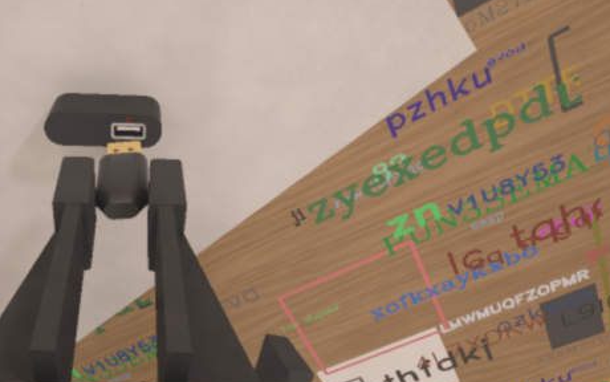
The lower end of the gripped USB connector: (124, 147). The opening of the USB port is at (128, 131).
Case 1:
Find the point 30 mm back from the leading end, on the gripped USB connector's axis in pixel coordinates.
(122, 194)
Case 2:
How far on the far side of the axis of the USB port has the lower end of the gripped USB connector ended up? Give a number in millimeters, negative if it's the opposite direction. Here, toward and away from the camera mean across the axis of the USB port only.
-4.8
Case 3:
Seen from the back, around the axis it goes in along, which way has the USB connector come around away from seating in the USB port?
Counterclockwise
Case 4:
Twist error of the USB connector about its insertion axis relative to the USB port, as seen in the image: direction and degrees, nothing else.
counterclockwise 7°
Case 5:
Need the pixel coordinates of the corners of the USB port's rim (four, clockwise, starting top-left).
(113, 125), (143, 126), (142, 137), (113, 136)
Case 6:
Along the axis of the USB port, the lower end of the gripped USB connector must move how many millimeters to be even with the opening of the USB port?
27.5 mm
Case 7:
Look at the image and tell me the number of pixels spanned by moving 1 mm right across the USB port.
2.4
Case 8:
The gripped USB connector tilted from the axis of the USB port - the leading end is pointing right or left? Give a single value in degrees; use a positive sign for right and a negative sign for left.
-1
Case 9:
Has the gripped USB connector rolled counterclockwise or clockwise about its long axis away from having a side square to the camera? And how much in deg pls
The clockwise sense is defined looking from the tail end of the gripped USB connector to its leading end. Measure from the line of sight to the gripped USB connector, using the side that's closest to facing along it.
Counterclockwise, 9°
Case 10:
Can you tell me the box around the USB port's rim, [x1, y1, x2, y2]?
[113, 125, 143, 137]
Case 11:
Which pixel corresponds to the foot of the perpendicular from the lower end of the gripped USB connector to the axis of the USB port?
(125, 159)
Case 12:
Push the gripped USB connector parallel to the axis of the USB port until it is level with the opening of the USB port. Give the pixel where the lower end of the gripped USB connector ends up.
(127, 120)
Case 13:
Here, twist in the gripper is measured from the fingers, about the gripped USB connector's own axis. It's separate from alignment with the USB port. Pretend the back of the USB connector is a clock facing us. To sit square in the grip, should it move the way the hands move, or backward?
It should move the way the hands move, 7°.
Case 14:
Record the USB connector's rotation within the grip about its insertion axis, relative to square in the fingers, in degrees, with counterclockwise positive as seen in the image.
+7°
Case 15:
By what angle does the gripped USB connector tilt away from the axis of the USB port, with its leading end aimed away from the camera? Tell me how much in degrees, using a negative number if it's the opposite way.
-6
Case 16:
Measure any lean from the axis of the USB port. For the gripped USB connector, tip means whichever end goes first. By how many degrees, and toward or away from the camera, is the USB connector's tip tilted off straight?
6 degrees, toward the camera.
